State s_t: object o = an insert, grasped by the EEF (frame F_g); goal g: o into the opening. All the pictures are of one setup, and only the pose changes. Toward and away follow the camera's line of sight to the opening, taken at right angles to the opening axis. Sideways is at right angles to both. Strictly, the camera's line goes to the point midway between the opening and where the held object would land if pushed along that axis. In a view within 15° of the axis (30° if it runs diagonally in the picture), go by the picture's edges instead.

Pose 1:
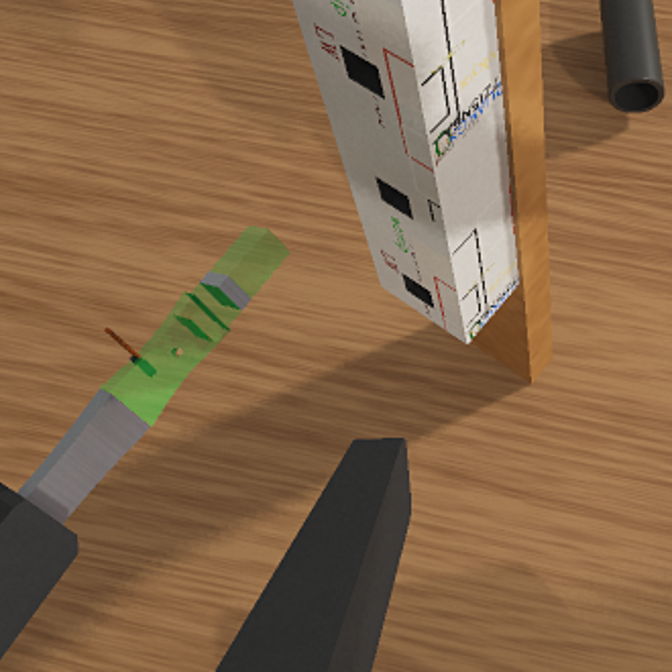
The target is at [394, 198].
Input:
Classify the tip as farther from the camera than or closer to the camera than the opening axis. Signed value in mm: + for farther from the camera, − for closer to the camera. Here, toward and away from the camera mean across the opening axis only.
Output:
6.1
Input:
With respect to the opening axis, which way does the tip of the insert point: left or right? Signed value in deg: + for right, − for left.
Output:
-5.1
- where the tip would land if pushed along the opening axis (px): [342, 167]
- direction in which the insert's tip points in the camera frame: [0.50, -0.72, 0.48]
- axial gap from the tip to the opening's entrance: 15.4 mm

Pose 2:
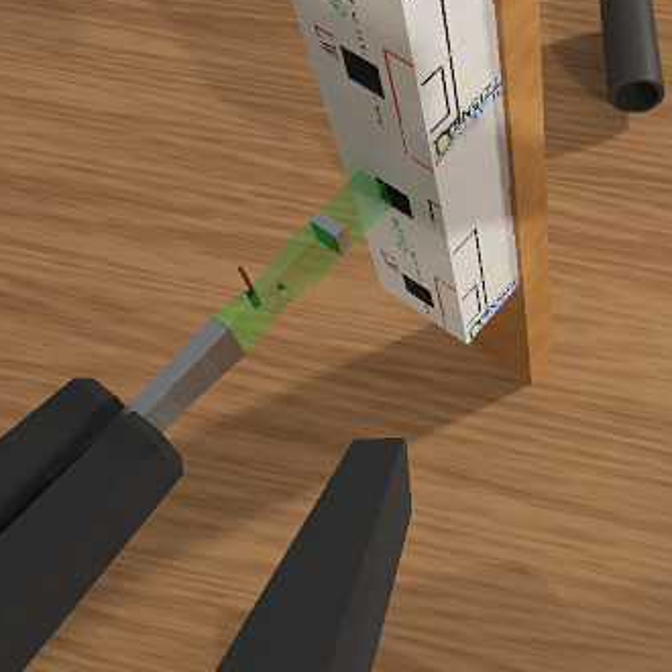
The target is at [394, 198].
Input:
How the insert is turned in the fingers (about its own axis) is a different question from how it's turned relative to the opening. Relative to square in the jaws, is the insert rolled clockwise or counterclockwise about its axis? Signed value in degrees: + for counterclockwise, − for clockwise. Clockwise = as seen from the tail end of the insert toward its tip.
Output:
0.0
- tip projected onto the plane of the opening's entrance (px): [377, 186]
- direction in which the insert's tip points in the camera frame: [0.58, -0.67, 0.47]
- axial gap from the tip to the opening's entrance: 0.2 mm
